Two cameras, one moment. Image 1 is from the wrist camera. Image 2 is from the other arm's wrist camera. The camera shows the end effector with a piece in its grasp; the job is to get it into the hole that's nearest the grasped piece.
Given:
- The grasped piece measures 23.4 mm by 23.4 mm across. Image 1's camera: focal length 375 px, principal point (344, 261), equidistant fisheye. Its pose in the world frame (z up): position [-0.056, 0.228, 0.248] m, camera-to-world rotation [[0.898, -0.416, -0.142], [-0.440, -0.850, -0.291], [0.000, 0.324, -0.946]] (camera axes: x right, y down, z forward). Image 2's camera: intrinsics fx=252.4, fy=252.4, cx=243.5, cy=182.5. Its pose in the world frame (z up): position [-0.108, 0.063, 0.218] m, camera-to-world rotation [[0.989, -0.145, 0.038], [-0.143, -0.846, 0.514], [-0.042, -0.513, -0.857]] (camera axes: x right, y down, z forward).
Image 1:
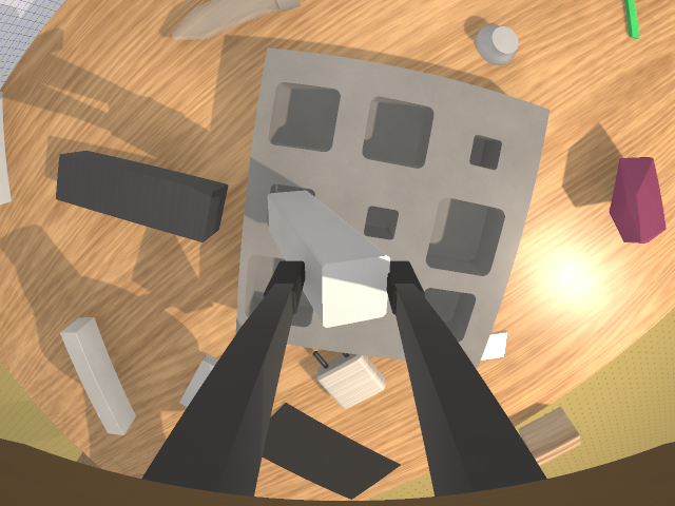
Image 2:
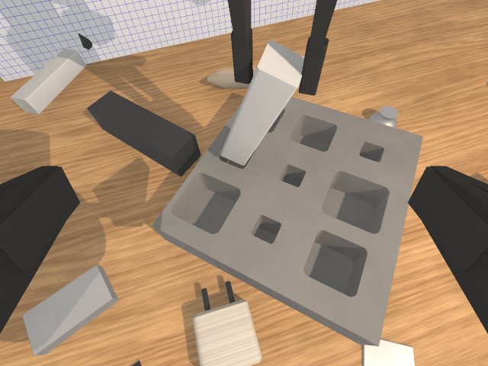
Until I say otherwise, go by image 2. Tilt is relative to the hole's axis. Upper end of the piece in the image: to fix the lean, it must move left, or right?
left
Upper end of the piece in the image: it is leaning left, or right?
right
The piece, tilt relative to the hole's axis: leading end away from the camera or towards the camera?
away
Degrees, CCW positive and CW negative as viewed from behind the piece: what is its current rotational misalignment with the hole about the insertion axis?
9.5°
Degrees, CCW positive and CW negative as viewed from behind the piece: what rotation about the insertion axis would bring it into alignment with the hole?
-9.5°
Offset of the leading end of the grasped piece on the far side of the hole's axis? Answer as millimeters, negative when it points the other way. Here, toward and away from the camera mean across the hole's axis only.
-1
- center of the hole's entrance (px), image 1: (290, 208)
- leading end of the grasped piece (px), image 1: (288, 211)
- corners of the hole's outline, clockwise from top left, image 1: (271, 183), (315, 189), (309, 233), (266, 226)
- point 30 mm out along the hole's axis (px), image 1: (282, 219)
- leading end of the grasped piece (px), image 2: (236, 150)
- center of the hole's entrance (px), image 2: (237, 153)
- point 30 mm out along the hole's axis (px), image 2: (235, 131)
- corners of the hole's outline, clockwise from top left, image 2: (231, 139), (256, 148), (243, 169), (217, 159)
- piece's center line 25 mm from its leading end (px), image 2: (244, 136)
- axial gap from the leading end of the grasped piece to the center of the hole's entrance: 6 mm
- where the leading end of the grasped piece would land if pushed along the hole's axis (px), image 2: (236, 154)
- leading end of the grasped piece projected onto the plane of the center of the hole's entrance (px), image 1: (290, 209)
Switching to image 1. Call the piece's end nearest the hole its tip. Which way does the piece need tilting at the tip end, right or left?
Right
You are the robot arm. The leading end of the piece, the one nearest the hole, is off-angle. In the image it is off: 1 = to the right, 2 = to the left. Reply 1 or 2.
2
